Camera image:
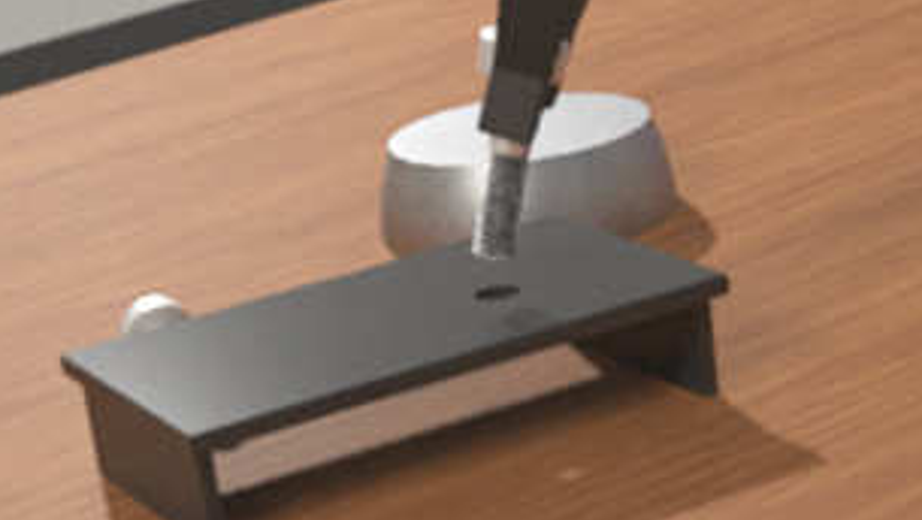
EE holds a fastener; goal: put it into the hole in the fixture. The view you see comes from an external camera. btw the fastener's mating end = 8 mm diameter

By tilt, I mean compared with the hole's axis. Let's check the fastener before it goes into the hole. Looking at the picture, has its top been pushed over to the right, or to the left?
Right
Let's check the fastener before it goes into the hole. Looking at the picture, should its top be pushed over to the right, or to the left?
Left
